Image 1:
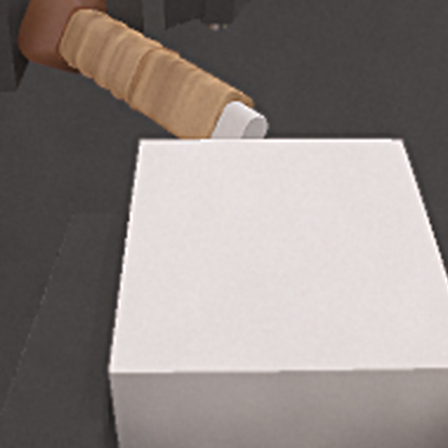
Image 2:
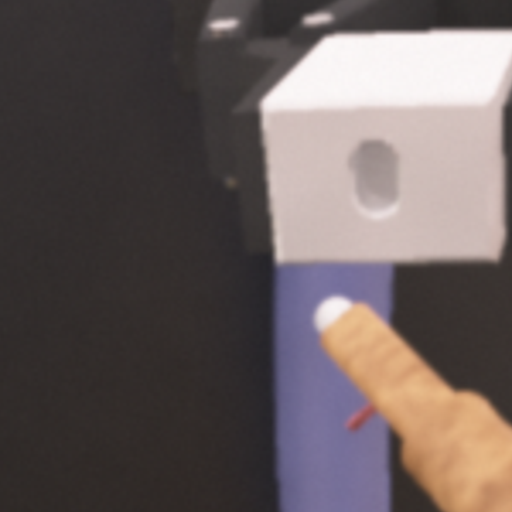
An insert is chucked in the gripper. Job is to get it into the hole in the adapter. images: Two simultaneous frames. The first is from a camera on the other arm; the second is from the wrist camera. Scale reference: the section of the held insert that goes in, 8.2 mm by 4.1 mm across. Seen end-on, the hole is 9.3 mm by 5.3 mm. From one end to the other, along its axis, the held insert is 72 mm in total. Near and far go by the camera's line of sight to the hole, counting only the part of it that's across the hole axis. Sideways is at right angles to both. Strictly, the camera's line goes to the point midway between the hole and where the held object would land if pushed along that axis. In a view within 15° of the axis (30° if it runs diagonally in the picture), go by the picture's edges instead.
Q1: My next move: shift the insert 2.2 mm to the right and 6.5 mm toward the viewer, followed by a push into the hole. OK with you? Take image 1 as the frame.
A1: Not yet. Swing the insert's back end 33° to the right, pivoting on its tip. Roll it 30° clockwise, as seen from its back end. Then make that move, and push it straight in.
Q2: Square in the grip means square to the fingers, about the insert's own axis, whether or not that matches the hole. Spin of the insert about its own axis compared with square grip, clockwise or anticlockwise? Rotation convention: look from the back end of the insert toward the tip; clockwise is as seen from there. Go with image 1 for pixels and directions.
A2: anticlockwise
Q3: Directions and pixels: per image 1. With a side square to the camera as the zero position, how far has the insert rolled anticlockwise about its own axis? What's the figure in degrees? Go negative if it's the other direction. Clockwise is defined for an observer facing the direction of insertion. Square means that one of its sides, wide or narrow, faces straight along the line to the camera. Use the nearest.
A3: -11
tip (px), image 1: (250, 141)
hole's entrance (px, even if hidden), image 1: (273, 212)
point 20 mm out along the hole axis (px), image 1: (265, 127)
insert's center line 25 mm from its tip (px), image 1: (161, 85)
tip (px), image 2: (344, 328)
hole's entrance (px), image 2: (375, 178)
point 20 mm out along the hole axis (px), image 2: (339, 239)
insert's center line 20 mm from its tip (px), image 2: (425, 414)
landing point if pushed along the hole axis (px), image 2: (392, 229)
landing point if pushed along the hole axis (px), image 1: (257, 260)
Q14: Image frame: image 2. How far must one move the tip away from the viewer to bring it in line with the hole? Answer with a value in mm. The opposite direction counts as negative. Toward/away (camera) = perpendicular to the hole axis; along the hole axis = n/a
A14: -4.9
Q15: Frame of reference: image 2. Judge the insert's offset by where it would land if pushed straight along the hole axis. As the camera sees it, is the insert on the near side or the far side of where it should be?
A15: the far side
